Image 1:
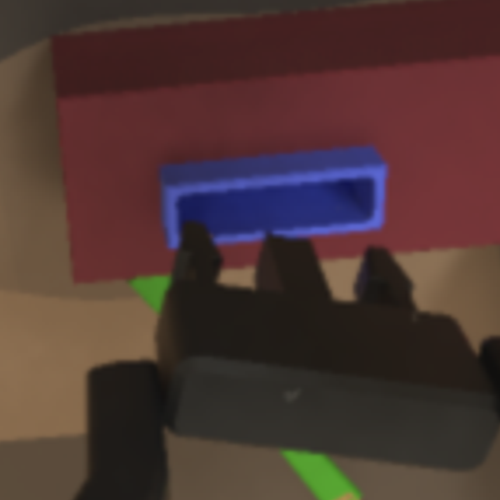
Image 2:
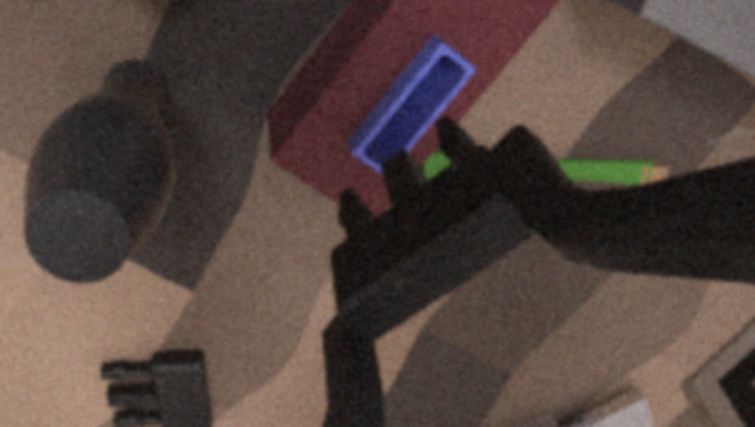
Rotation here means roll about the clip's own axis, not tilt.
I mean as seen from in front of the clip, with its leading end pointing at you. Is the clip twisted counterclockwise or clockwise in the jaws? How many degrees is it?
13° counterclockwise
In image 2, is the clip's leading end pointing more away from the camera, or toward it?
away
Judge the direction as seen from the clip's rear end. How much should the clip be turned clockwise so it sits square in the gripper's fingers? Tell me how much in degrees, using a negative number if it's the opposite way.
-13
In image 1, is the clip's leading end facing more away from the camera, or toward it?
away
